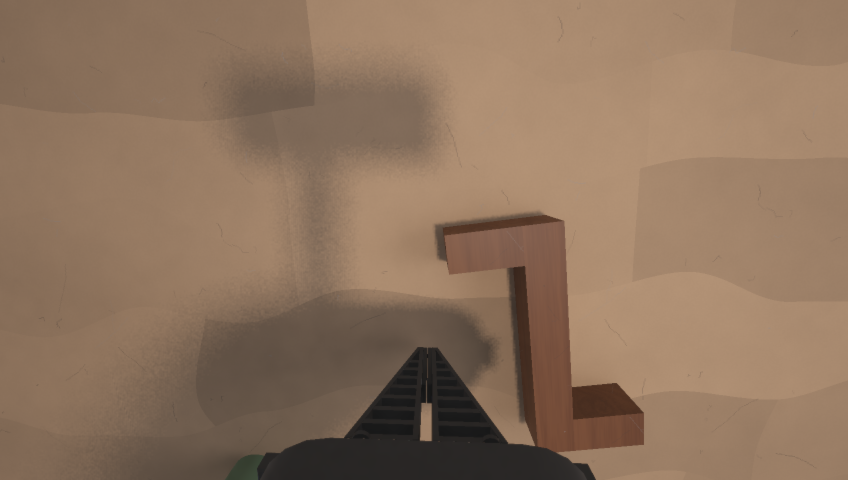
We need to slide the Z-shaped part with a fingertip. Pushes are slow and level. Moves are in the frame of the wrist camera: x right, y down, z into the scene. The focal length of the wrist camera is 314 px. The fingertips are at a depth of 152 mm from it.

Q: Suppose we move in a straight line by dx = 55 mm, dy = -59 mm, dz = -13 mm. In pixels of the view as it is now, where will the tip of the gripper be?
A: (552, 233)

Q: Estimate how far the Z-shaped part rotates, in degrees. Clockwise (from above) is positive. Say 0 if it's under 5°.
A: 19
